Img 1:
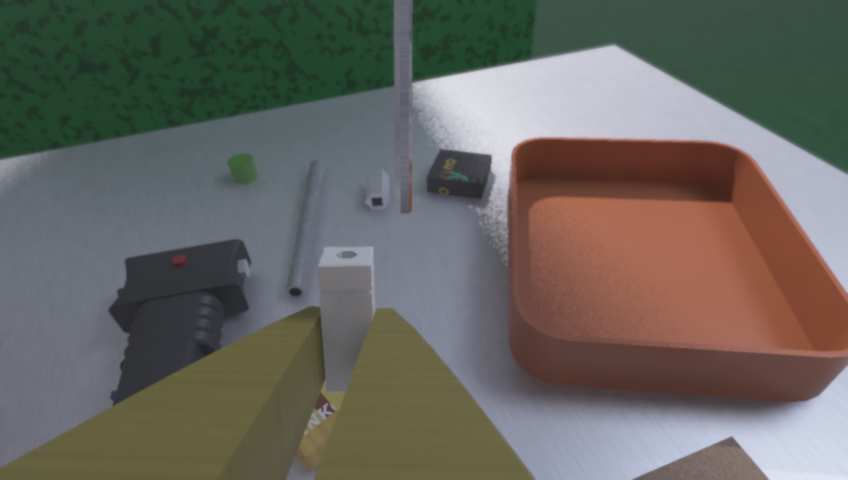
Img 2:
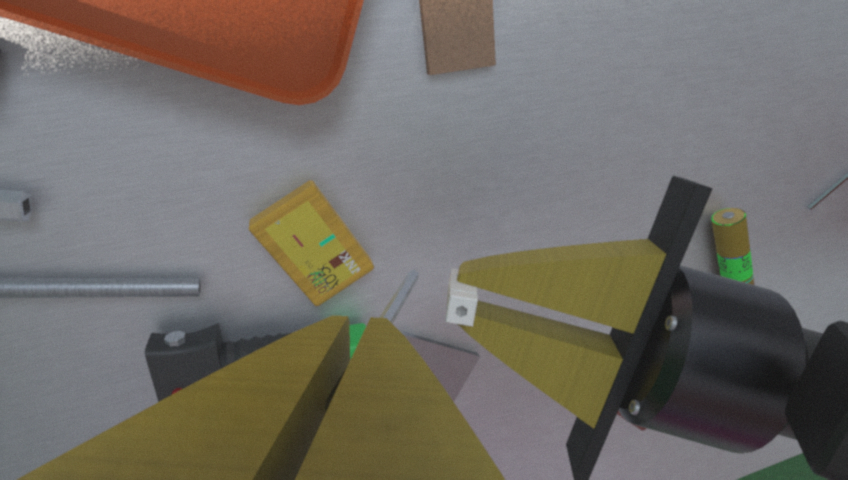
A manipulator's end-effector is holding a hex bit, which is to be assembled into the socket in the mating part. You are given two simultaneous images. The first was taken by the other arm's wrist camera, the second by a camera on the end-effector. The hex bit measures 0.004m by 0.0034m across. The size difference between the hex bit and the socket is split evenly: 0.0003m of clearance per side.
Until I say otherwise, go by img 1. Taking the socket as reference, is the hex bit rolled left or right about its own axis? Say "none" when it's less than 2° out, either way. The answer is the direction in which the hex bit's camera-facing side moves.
Right
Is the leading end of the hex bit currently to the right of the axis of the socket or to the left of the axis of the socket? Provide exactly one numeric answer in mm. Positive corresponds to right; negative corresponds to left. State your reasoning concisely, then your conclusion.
Tip at [403, 213], socket at [346, 254]
Gap along the axis ≈ 3.2 mm
Pushed straight in, it lands at [403, 225]
Its miss has a component of 57.6 px right
Scale that way ≈ 4.49 px/mm
Offset = 57.6 / 4.49 = 12.8 mm
=> 12.8
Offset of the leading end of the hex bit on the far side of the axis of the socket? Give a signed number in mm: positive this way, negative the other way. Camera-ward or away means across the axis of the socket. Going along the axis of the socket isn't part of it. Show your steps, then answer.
Img 1: tip at [403, 213], socket at [346, 254]
Img 2: tip at [413, 274], socket at [461, 311]
Let g be the gap along the axis, d the offset away from img 1's camera, and s the offset to the right in img 1
s ≈ 12.8 mm
In img 1 it looks 9.3 mm out along the axis: 0.93 g + 0.37 d - 0.03 s = 9.3
In img 2 it looks -16.1 mm across the axis (right is positive): -0.99 d + 0.13 s = -16.1
Solving: g = 3.3 mm, d = 17.9 mm
=> 17.9
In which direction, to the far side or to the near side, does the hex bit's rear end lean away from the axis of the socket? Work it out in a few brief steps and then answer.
If it were straight, the hex bit would be seen about 73° from end-on
It's seen about 79° from end-on
Its rear end leans 79 - 73 = 6° to the far side, so its tip points to the near side
=> Far side
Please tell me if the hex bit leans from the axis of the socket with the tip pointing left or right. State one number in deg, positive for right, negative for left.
0
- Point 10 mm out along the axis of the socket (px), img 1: [344, 208]
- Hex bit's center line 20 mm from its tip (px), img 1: [403, 127]
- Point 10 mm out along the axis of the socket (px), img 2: [461, 323]
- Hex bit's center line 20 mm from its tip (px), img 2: [401, 295]
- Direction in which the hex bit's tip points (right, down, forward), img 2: [0.15, -0.26, 0.95]
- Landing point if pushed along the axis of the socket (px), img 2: [414, 271]
